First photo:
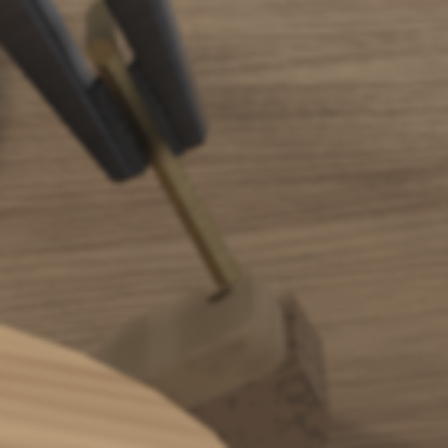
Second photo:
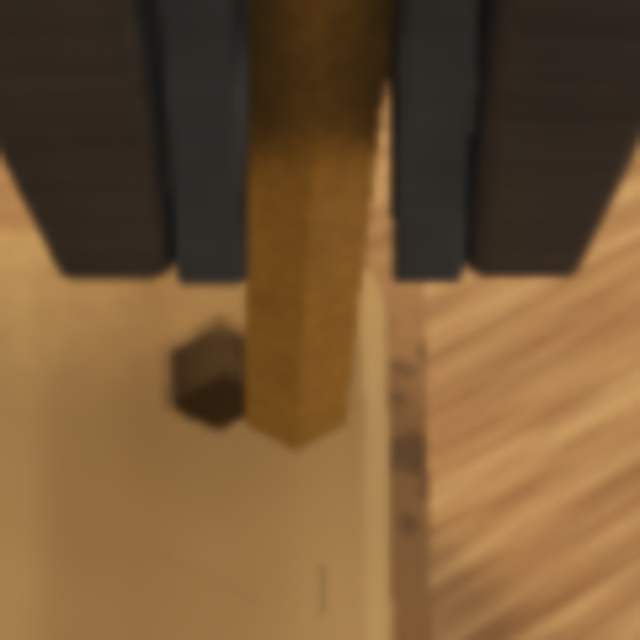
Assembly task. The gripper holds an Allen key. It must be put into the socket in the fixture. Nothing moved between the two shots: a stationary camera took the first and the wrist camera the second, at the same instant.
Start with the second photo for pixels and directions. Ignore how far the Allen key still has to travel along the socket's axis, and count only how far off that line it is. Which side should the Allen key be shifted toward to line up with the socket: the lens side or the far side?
the far side
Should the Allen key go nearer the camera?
No
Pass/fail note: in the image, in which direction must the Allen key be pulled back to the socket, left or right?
Left
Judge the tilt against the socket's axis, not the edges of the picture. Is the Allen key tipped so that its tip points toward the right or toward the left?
Its tip points toward the left.
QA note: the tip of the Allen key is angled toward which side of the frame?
Left
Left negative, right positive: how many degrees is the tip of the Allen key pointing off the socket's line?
-2°
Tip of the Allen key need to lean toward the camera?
Yes
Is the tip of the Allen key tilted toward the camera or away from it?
away
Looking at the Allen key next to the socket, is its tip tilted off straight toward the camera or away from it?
Its tip is tilted off away from the camera.
